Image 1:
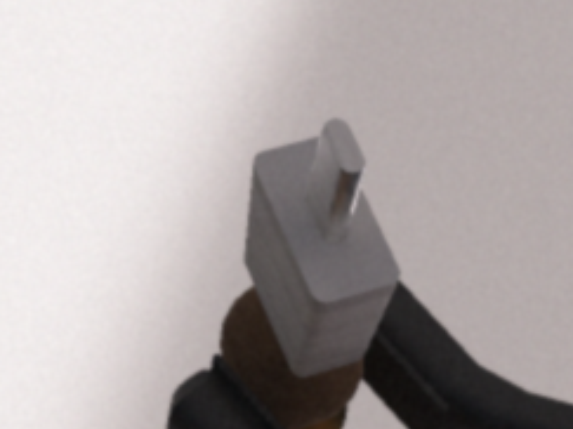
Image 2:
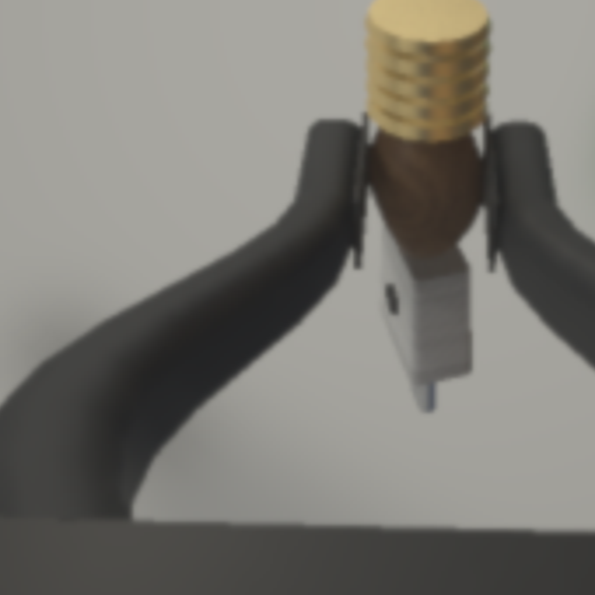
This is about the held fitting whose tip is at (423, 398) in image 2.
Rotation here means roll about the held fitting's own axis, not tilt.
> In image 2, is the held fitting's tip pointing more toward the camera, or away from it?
away

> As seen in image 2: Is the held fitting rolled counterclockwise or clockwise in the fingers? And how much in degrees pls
18.4° counterclockwise

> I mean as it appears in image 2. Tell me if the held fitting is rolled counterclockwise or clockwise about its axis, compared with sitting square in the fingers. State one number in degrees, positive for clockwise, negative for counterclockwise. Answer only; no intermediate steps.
-18.4

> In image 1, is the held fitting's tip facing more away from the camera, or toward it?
toward
